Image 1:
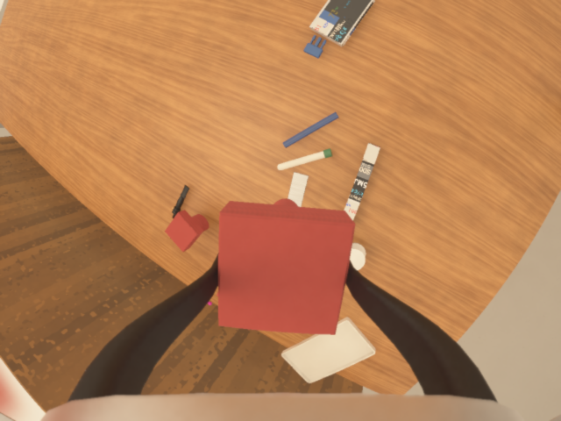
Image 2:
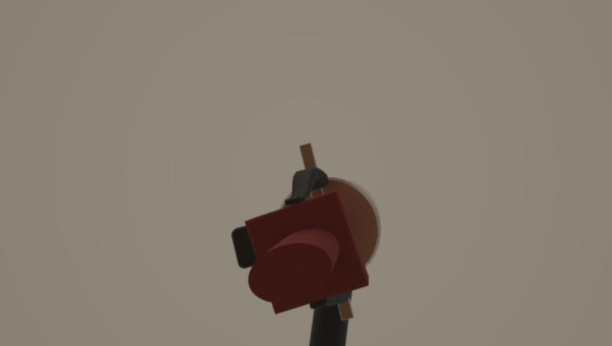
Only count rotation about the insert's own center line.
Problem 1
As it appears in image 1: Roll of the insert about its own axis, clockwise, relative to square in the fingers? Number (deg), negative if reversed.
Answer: +5
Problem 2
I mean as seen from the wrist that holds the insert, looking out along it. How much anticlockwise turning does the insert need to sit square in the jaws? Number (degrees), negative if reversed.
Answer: +5
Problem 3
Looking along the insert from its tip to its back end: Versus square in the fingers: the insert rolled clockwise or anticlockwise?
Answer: anticlockwise
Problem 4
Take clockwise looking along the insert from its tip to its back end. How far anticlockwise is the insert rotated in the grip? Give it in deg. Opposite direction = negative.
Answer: +5
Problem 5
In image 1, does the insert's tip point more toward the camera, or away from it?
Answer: away
